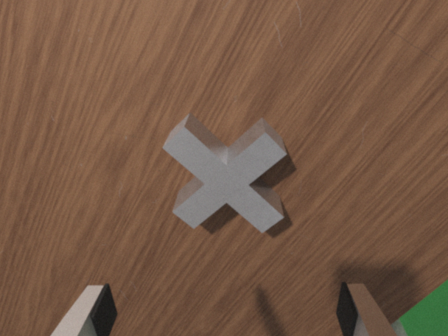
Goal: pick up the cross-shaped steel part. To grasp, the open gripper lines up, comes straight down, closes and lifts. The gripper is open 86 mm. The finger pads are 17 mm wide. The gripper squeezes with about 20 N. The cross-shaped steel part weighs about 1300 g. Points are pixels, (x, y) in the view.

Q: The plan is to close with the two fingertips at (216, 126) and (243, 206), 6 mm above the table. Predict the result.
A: A finger hits the cross-shaped steel part on the way in.
